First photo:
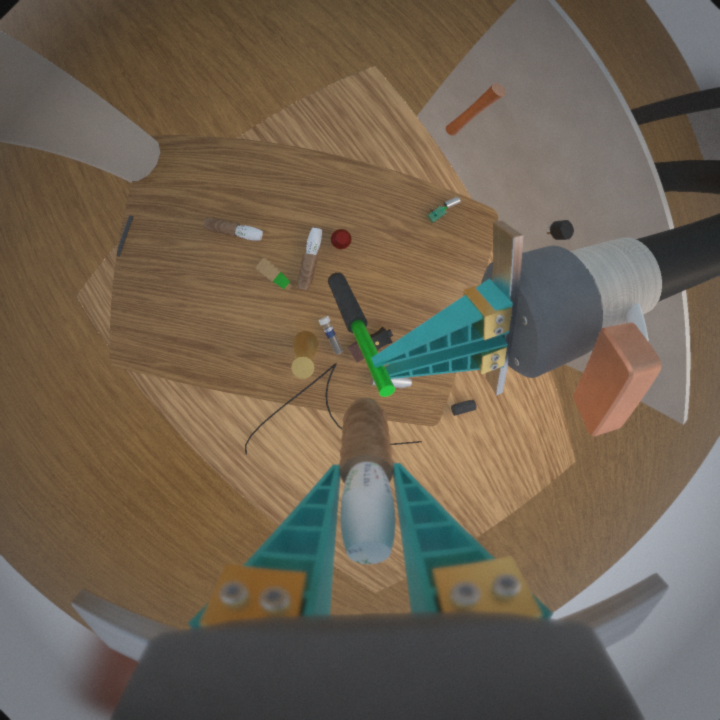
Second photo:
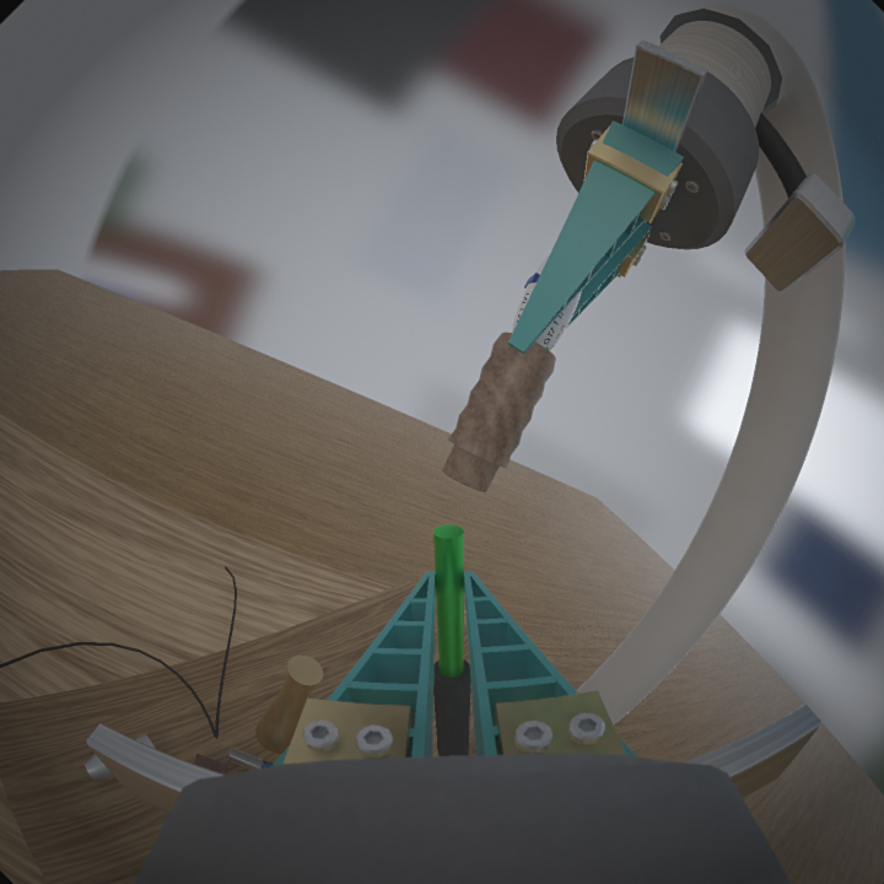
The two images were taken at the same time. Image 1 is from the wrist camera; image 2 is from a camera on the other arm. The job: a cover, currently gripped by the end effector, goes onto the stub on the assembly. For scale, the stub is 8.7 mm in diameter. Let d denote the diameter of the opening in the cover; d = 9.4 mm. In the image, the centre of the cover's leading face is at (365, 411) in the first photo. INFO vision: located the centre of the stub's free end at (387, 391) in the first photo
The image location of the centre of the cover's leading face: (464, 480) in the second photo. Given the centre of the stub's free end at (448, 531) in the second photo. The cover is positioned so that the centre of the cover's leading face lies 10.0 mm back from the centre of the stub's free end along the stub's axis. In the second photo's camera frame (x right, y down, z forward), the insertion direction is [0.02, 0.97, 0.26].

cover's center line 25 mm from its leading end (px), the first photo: (365, 441)
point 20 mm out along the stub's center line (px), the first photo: (401, 421)
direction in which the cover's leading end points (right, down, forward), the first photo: [-0.01, -0.37, 0.93]
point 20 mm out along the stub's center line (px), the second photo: (447, 464)
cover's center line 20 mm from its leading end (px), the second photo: (492, 422)
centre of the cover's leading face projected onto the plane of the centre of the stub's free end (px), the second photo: (464, 510)
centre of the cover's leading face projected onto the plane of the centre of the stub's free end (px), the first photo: (359, 395)
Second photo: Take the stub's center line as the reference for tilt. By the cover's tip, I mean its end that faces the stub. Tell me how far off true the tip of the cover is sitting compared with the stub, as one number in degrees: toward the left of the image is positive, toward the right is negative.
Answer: 26°
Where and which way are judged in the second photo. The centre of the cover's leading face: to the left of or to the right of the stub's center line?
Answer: right
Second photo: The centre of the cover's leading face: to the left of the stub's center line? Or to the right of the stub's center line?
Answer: right
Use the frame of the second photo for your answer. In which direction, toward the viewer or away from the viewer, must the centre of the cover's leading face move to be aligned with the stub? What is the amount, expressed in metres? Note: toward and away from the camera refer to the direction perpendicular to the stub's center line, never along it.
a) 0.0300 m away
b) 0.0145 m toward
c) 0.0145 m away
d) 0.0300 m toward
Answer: b
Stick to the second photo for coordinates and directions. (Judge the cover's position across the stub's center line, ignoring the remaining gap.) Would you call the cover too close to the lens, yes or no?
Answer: No
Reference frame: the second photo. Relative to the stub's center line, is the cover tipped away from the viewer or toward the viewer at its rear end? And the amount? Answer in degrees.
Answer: 10° away
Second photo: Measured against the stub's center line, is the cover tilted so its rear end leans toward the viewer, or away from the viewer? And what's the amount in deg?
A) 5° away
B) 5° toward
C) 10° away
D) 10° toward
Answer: C
